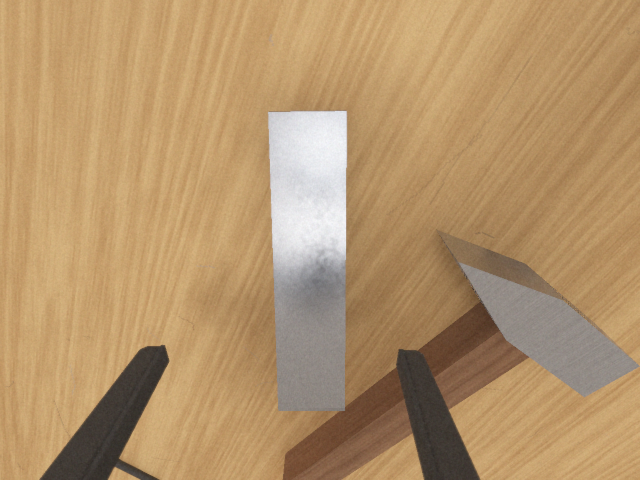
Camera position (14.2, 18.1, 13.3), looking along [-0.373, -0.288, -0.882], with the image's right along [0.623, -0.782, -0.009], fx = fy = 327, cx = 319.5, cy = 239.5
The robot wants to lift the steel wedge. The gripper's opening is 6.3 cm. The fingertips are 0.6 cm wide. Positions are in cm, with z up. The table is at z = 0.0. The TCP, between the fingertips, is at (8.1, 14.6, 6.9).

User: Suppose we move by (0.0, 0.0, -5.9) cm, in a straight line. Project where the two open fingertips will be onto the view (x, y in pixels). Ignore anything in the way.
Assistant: (224, 247) and (370, 249)

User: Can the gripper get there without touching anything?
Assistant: Yes.
